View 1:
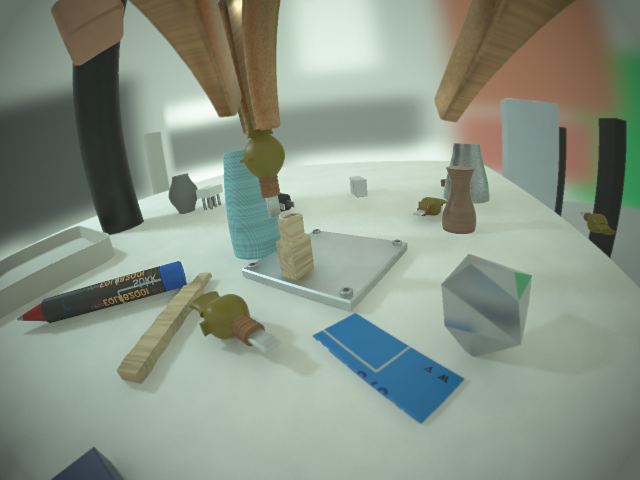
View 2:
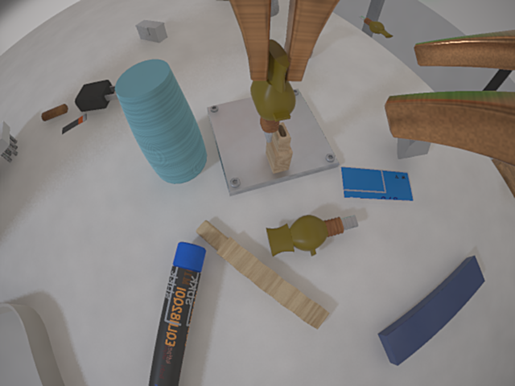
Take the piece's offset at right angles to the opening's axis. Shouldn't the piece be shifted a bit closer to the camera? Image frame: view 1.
Yes
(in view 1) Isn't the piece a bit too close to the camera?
No
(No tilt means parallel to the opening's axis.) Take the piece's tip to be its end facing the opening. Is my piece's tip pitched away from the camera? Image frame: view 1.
Yes.
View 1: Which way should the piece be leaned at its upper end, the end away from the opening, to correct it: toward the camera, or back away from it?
Back away from it
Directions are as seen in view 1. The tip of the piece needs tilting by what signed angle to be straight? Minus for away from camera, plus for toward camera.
+3°
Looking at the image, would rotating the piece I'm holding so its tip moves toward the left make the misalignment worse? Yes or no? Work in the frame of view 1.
No
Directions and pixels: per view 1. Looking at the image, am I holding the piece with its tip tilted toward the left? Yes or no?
No
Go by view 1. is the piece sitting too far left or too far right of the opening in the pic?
too far left
